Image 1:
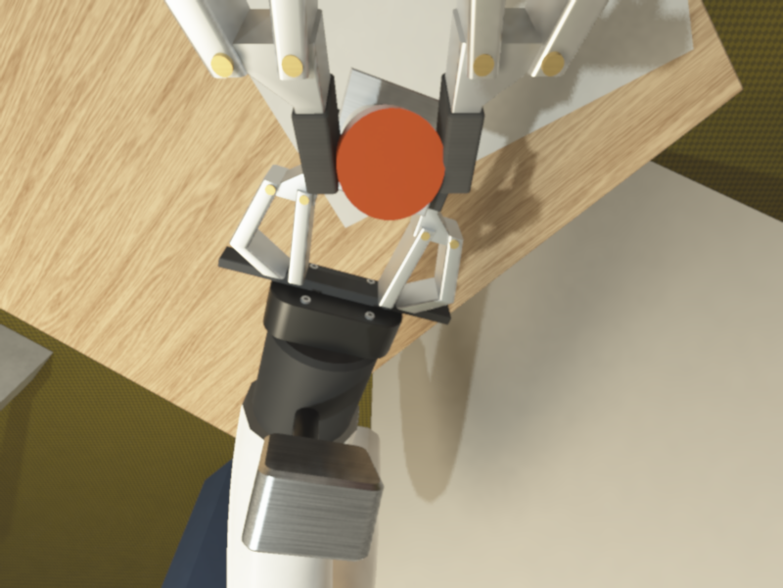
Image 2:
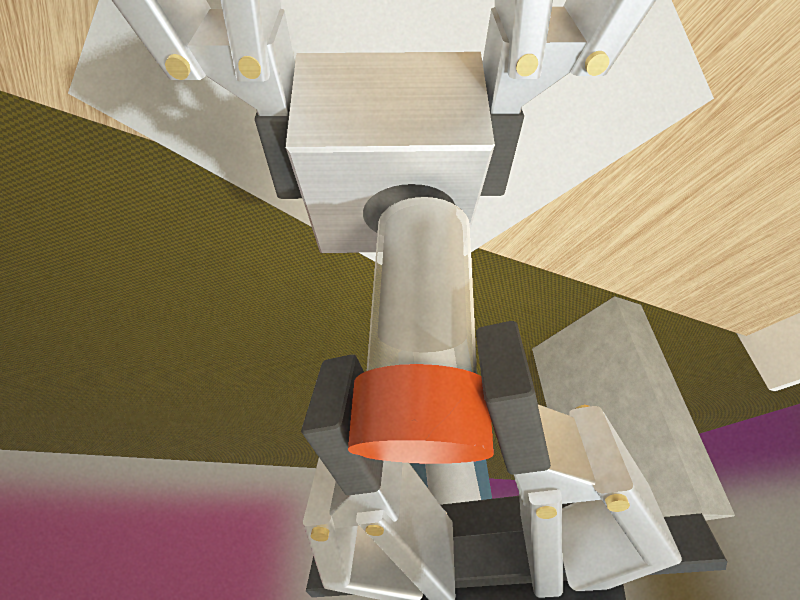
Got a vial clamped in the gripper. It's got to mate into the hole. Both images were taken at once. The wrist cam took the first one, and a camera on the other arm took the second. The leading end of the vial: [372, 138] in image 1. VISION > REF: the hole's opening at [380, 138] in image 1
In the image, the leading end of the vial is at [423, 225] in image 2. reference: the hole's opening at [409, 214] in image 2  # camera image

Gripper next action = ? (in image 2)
Tilt the vial's tail end 3 deg right and 5 deg away from the camera, pivoting on its tip. Move the vial 4 mm left and 1 mm away from the camera. Then push it straight in.
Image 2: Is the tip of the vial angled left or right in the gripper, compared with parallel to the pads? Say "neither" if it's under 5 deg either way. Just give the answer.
Right
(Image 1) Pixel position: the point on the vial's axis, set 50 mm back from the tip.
[388, 162]
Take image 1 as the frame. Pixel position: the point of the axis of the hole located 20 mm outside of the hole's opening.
[385, 140]
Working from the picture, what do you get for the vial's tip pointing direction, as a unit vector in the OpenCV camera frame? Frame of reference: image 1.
[-0.13, -0.46, 0.88]
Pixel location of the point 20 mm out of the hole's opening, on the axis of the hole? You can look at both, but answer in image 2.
[412, 280]
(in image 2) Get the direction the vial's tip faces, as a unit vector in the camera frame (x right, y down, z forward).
[0.04, -0.88, 0.47]
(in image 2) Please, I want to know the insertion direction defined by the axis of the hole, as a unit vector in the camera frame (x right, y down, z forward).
[-0.02, -0.91, 0.41]
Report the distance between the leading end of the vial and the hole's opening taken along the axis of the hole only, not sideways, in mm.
4 mm
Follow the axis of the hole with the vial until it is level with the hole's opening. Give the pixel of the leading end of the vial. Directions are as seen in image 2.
[422, 212]
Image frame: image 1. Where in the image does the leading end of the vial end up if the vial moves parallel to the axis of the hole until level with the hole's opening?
[371, 138]
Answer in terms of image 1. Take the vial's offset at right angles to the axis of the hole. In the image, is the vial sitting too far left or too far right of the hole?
Left
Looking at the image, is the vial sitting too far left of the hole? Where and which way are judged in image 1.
Yes
